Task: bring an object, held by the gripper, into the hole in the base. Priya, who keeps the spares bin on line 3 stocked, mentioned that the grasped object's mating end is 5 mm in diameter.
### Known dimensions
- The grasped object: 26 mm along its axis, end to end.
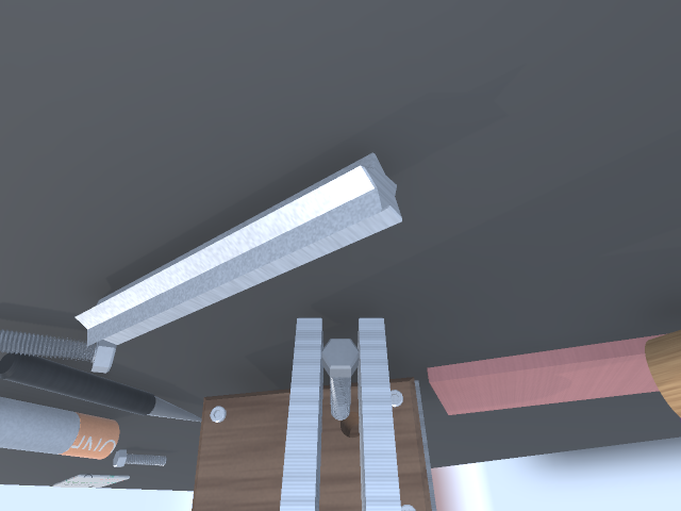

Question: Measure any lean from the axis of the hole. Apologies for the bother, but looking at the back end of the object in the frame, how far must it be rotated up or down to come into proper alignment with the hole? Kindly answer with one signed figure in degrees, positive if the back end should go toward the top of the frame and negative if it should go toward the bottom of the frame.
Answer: -15.8°
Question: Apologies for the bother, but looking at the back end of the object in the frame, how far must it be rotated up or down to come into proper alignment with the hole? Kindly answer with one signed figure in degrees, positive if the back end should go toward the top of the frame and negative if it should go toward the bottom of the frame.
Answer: -15.8°
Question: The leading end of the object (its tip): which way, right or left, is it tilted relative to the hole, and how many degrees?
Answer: Left, 9.3°
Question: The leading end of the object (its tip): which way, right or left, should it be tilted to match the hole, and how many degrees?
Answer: Right, 9.3°
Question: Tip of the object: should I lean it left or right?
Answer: Right.
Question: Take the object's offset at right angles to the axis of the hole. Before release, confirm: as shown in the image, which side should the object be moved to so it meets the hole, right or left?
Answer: Right
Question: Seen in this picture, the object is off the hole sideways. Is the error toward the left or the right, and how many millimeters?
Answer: Toward the left, 3 mm
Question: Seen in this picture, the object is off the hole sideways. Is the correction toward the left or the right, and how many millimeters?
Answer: Toward the right, 3 mm
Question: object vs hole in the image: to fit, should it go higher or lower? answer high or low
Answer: low
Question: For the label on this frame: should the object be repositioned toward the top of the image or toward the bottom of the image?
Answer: Bottom
